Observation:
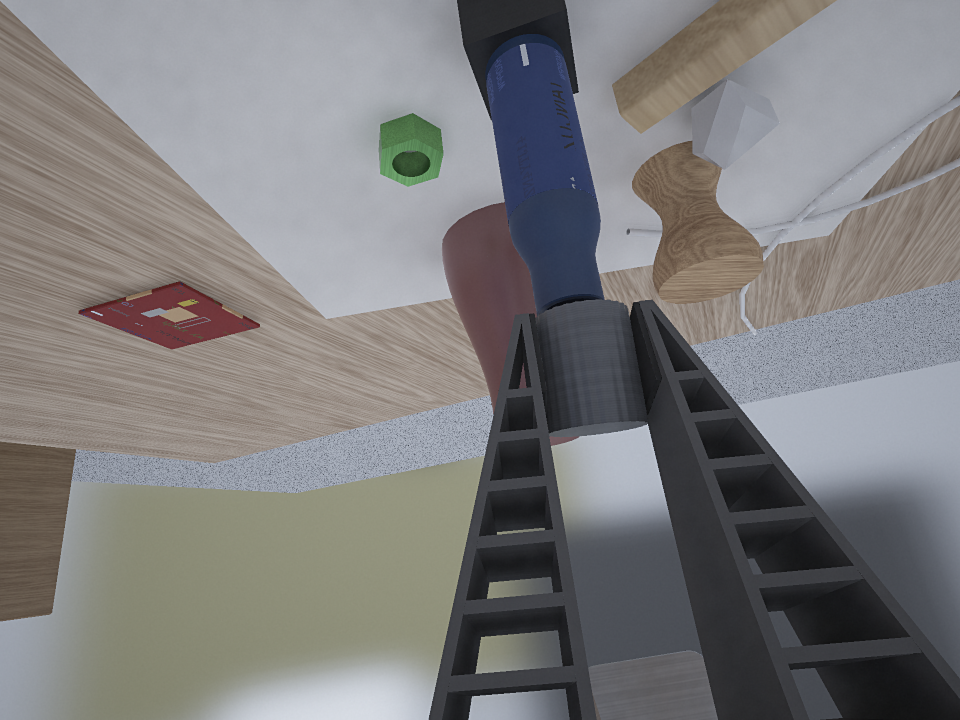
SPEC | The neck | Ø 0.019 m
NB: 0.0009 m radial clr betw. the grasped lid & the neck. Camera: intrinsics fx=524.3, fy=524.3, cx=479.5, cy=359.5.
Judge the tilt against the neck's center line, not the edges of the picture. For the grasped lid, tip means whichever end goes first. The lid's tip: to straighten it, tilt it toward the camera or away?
Away, by 4°.
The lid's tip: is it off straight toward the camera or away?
Toward, by 4°.
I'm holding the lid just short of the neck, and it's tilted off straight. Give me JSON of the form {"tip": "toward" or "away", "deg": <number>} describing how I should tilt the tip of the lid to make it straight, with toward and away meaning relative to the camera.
{"tip": "away", "deg": 4}
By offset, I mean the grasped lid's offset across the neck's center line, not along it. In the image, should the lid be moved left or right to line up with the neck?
Left
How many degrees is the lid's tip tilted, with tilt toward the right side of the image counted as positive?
2°
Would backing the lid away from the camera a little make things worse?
No
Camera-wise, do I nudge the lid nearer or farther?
farther
